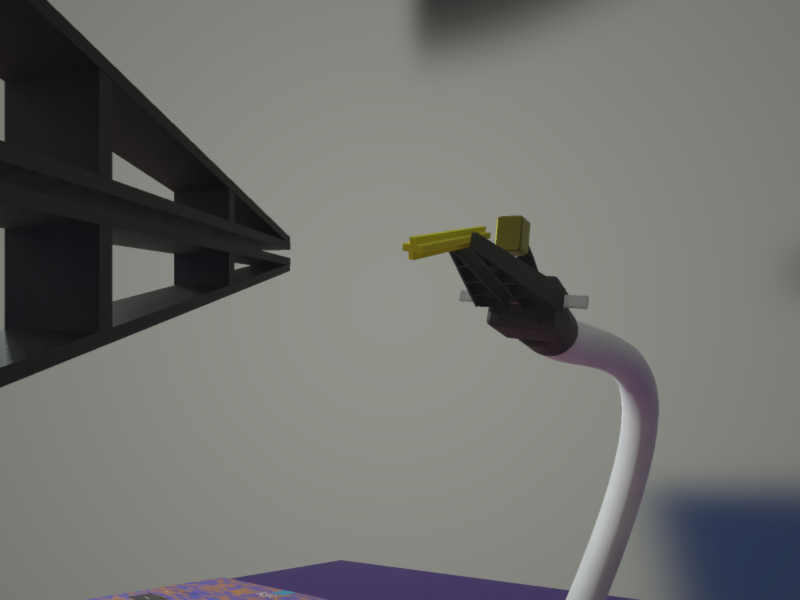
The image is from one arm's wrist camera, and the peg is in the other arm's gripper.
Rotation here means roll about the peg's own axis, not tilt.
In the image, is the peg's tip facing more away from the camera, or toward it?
toward

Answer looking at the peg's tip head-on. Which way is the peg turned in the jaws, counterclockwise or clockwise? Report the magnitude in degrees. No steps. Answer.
clockwise, 8 deg

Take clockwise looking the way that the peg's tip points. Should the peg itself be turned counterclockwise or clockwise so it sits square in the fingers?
clockwise
